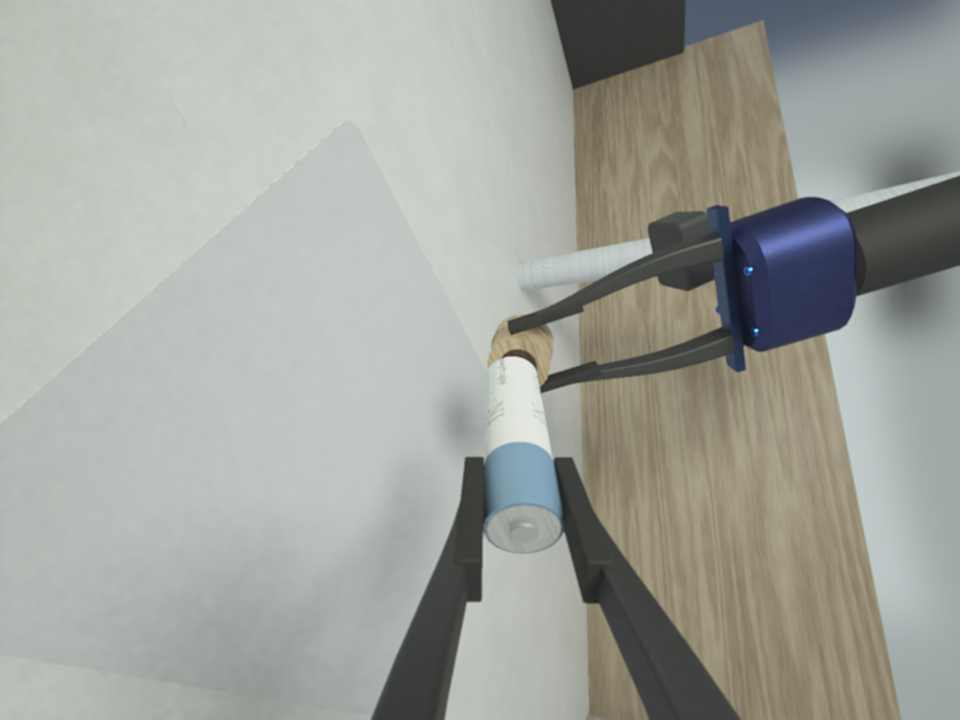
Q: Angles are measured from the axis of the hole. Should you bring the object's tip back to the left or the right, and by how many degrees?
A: The right, 10°

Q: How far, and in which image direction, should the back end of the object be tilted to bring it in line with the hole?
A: 10° to the left

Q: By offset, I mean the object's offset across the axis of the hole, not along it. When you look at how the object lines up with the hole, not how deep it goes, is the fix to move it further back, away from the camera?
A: Yes

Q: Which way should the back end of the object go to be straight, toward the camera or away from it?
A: Toward the camera, by 2°.

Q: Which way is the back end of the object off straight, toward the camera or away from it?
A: Away from the camera, by 2°.

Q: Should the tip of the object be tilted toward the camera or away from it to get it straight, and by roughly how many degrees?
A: Away from the camera, 2°
